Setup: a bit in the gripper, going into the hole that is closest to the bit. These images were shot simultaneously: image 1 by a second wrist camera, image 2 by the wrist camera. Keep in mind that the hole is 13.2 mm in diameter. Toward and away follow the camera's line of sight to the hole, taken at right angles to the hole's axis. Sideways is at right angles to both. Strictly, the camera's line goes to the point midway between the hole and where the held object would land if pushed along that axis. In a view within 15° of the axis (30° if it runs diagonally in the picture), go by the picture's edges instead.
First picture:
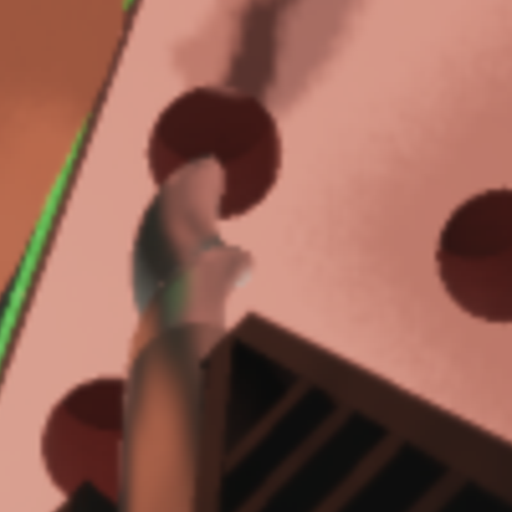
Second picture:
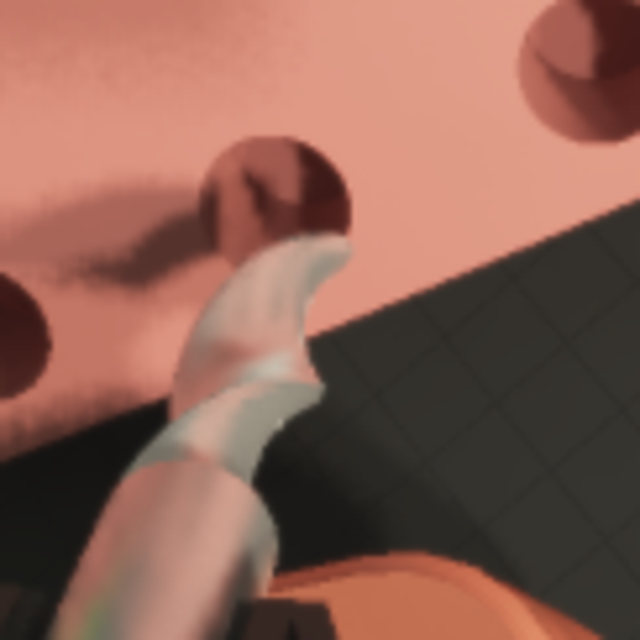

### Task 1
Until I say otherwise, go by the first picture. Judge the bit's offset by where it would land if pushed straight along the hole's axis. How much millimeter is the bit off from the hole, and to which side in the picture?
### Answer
3 mm to the left
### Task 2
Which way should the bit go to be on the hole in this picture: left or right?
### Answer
right
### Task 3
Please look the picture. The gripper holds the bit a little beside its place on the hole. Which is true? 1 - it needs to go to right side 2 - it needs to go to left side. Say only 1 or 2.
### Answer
1
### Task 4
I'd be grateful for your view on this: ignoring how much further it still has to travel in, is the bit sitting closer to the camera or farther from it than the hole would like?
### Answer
farther
